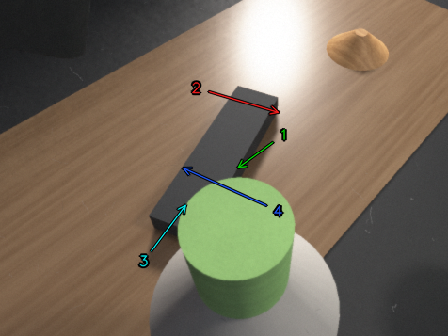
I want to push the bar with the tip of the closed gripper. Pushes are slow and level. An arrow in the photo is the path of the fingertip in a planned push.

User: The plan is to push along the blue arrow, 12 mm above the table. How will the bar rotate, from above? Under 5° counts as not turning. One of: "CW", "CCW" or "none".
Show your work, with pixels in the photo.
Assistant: The push goes from [266, 205] to [183, 168].
In the photo, it goes mostly left.
The center of mass is at [222, 156].
The push's line passes below the center of mass.
Pushing left, below the center of mass, turns it clockwise.
Answer: CW
